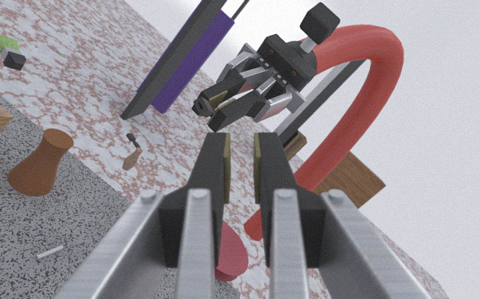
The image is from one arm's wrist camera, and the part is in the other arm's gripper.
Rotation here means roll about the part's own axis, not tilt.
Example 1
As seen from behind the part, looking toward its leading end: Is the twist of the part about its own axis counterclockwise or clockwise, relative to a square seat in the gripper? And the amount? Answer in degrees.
16 degrees counterclockwise
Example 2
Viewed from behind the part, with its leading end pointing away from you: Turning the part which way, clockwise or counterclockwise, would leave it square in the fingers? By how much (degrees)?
16 degrees clockwise
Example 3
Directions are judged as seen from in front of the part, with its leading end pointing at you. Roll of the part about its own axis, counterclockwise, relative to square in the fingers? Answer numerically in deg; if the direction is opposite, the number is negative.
-16
